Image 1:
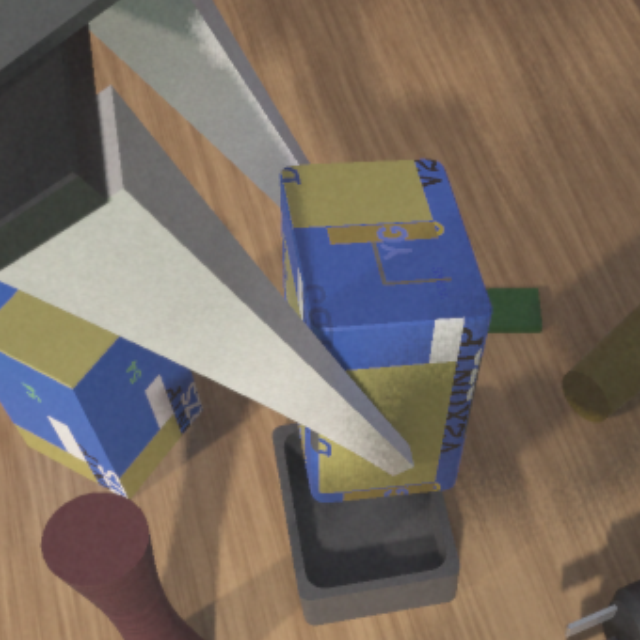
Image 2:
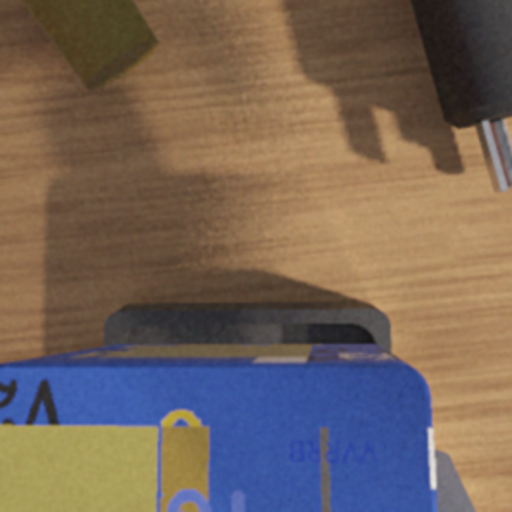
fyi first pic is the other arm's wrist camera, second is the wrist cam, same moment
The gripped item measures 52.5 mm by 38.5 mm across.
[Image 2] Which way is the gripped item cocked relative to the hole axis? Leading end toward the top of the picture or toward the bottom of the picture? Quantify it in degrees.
5° down
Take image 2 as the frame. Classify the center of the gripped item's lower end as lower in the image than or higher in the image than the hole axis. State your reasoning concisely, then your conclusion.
Leading end at (244,459), hole at (248,426)
Gap along the axis ≈ 39.1 mm
Pushed straight in, it lands at (246,411)
Its miss has a component of 14.4 px toward the top of the picture
Scale that way ≈ 4.81 px/mm
Offset = 14.4 / 4.81 = 3.0 mm
Final answer: Higher
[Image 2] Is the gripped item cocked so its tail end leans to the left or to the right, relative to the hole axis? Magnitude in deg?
5° left
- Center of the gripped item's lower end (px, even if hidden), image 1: (368,420)
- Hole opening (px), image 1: (363,498)
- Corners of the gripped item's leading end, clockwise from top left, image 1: (287,356), (416,346), (456,488), (315,503)
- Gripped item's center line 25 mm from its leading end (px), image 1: (373,352)
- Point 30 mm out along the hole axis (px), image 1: (359,442)
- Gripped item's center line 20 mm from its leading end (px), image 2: (233,480)
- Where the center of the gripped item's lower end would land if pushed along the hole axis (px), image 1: (372,495)
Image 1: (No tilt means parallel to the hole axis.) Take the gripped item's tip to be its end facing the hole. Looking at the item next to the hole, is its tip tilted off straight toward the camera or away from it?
Its tip is tilted off toward the camera.
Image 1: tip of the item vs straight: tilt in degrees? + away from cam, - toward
-5°
